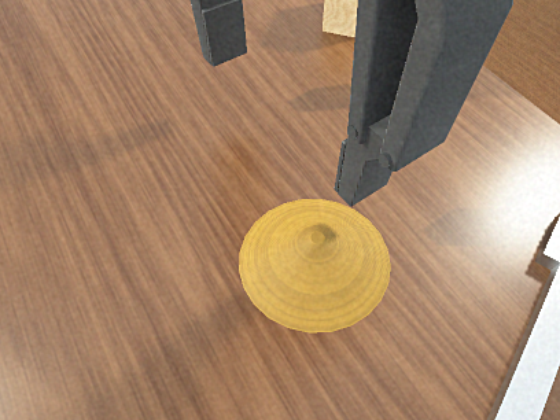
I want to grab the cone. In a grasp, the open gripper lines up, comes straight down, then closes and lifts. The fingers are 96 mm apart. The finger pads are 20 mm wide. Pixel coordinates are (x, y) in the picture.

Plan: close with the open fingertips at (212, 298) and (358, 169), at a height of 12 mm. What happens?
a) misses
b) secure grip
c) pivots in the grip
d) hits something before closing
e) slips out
e
